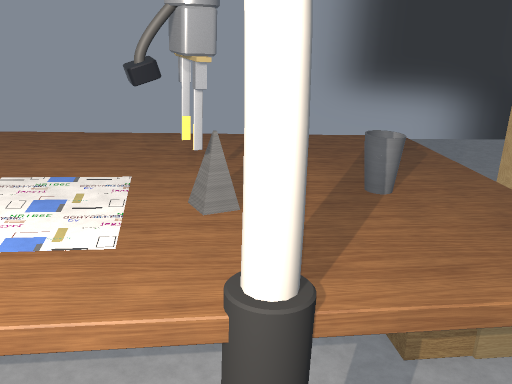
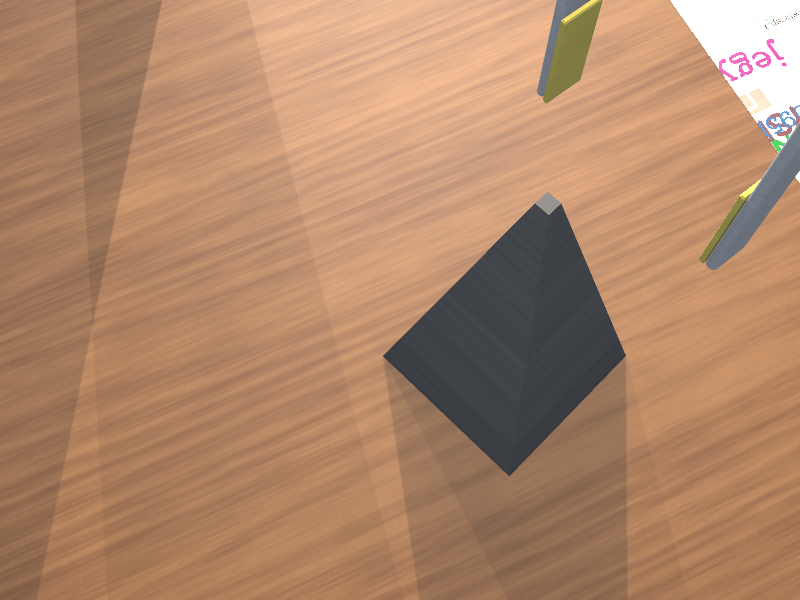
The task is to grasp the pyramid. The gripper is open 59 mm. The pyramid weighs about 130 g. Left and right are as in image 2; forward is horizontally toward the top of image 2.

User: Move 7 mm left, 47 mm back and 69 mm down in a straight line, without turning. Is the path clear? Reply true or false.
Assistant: false
